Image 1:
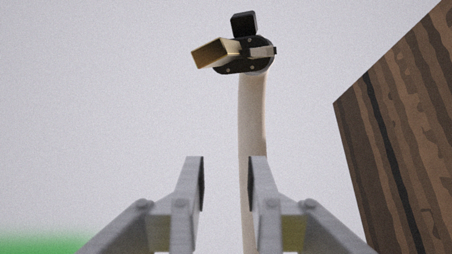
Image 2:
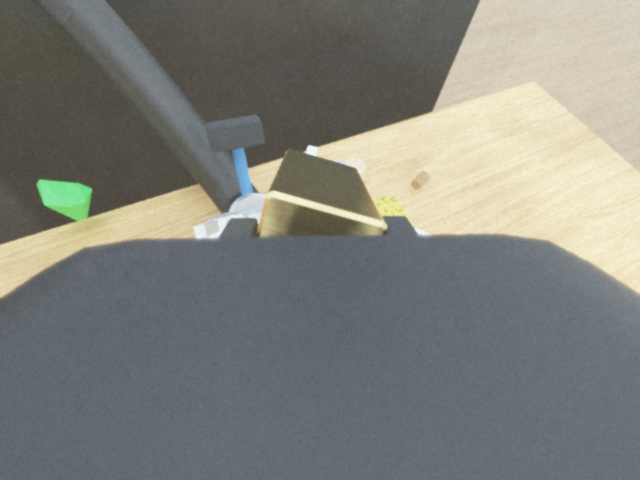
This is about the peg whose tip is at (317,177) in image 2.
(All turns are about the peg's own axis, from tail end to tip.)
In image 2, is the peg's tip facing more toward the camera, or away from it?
Away
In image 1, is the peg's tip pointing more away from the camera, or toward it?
Toward
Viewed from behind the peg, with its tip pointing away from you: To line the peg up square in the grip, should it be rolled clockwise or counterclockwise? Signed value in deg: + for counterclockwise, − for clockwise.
17
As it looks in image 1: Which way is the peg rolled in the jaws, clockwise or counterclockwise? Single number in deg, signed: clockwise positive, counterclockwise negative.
-17
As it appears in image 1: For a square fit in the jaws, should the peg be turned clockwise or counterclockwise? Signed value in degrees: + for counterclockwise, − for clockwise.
-17
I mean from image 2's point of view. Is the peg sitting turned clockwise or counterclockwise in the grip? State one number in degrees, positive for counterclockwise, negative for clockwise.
-17
